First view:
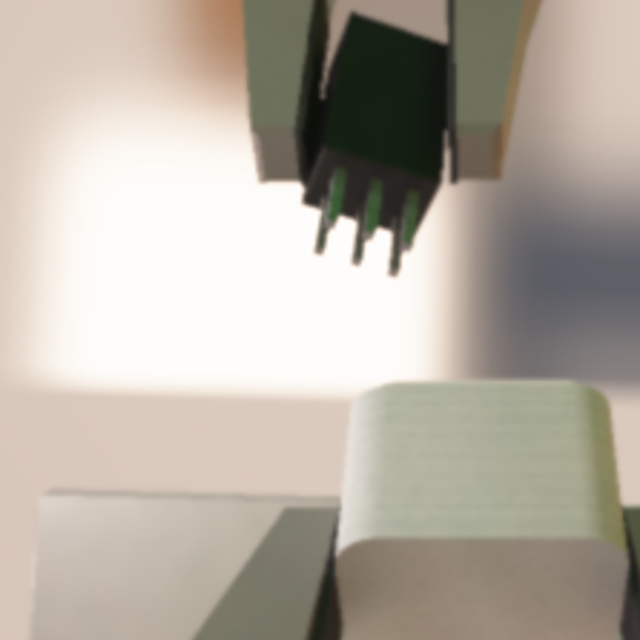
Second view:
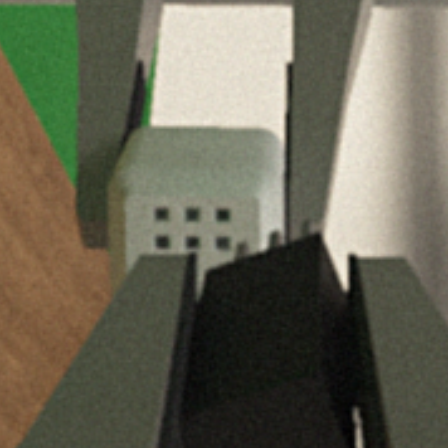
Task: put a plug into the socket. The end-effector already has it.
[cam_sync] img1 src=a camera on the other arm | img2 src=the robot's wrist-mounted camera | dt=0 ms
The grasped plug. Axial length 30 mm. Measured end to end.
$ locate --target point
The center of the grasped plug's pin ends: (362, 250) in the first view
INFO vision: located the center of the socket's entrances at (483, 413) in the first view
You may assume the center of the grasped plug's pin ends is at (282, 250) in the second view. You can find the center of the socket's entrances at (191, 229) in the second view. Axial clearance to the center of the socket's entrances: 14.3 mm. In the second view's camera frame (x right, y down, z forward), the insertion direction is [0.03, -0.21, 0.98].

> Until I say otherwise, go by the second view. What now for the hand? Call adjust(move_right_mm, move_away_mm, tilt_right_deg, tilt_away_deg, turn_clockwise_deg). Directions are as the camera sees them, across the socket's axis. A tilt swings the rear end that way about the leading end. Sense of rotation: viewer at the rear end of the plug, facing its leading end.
adjust(-10.0, 6.2, 2, 1, 22)
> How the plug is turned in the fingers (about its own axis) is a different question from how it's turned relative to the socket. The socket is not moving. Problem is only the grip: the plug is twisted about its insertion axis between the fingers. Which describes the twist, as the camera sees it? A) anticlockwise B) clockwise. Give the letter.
A
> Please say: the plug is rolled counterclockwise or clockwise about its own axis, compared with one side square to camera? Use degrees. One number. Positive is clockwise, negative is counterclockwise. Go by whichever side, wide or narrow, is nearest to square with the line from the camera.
-26
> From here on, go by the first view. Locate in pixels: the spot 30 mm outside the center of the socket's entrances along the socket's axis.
(481, 179)
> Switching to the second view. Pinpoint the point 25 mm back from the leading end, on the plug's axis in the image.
(268, 398)
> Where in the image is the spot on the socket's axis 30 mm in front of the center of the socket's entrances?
(156, 386)
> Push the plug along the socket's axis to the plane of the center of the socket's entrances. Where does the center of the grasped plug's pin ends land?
(284, 191)
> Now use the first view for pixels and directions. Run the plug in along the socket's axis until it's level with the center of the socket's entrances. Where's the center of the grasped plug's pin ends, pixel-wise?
(349, 373)
